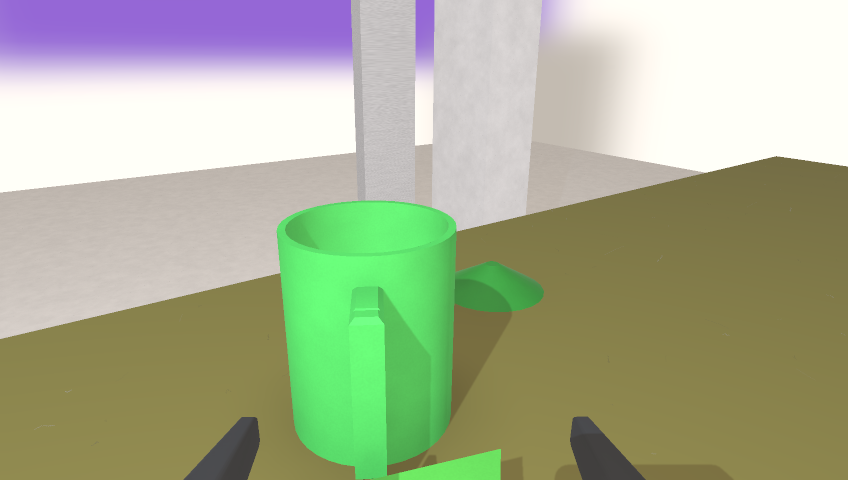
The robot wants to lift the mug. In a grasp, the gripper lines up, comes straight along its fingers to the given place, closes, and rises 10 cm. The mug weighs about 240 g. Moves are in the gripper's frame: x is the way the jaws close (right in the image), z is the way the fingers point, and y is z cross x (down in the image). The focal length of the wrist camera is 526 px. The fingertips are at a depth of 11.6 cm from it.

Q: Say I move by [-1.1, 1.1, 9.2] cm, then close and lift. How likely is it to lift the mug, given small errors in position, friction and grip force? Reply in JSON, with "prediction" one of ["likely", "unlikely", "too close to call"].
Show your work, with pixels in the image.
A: Open fingertips: [300, 292] and [476, 292]
Their height above the table: 8.4 cm
Way in: clear.
The fingers overlap it by 3.0 cm from their tips.
Width at the pads: 1.5 cm
Once gripped, the pads press on it head-on.
Weight: about 240 g
Center of mass: [371, 341]
The pads can hold that.
Answer: {"prediction": "likely"}

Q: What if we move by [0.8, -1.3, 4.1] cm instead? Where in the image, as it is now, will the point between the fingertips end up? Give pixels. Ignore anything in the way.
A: [443, 294]
